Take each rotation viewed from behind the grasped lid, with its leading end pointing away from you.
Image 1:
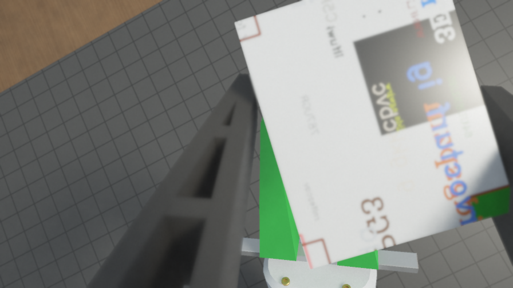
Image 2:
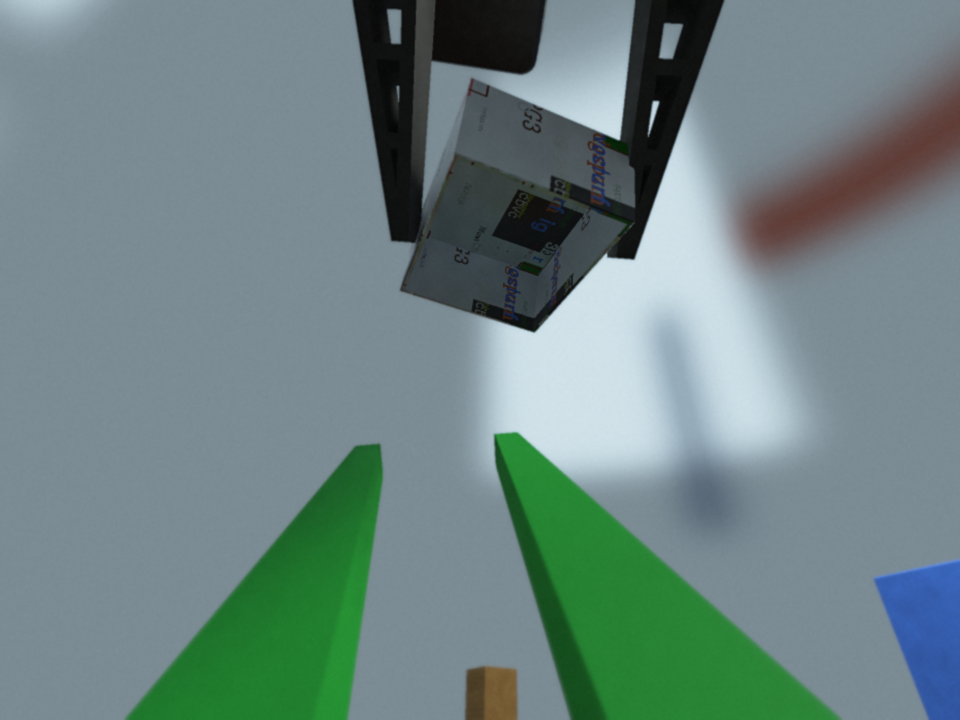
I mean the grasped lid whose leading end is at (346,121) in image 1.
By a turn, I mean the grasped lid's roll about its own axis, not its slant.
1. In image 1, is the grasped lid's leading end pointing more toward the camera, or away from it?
away
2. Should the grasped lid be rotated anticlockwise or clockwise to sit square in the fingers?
clockwise
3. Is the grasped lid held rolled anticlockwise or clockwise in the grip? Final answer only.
anticlockwise
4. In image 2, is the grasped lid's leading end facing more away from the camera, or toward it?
toward
